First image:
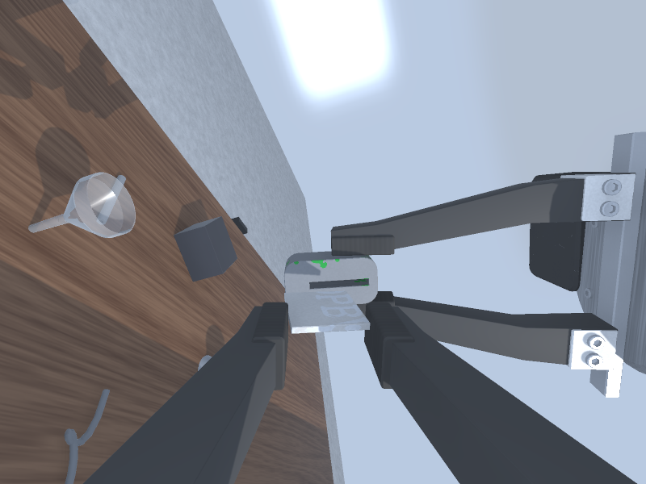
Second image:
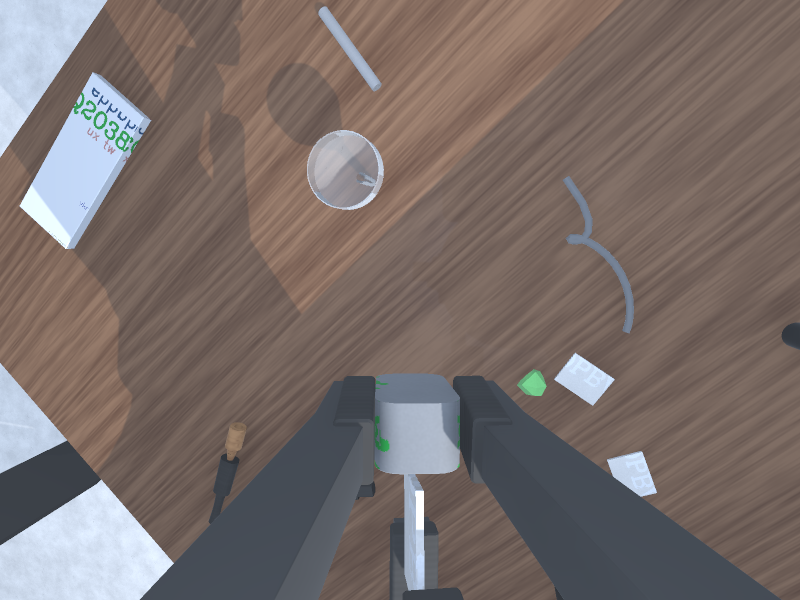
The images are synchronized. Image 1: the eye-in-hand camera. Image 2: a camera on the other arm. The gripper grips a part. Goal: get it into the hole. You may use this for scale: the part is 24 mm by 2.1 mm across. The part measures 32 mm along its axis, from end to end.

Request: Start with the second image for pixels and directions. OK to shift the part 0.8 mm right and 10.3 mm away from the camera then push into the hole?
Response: Not yet. That move goes the wrong way. Tilt the part's tail end 6 degrees away from the camera, pivoting on its leading end. Turn it 4 degrees counterclockwise, as seen from its tail end. Move the part 0.8 mm right and 10.3 mm toward the camera. Then push it straight in.

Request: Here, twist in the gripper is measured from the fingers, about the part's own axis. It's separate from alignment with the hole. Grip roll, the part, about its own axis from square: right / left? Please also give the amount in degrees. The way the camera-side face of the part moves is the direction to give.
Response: 0 degrees

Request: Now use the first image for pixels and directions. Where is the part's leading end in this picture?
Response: (315, 294)

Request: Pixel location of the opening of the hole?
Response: (339, 283)

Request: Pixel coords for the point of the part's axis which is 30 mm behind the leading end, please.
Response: (330, 325)

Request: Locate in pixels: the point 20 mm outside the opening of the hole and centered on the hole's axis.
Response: (344, 300)

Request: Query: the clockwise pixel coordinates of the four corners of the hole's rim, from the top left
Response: (309, 282), (368, 278), (368, 285), (309, 289)

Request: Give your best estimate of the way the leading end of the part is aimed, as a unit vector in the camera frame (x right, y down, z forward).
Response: [-0.17, -0.18, 0.97]

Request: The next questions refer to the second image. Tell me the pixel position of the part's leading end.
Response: (413, 476)

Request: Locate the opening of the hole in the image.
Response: (416, 449)

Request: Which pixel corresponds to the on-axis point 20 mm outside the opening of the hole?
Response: (415, 526)

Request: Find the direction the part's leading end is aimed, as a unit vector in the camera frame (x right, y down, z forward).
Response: [0.00, -0.99, 0.11]

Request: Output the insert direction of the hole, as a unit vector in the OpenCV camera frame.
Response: [0.00, -1.00, -0.01]

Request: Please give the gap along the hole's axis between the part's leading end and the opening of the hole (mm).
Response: 11.3 mm

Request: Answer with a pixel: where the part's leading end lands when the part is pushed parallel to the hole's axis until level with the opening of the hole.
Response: (413, 437)

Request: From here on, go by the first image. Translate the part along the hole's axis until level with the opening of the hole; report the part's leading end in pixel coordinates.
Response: (314, 285)
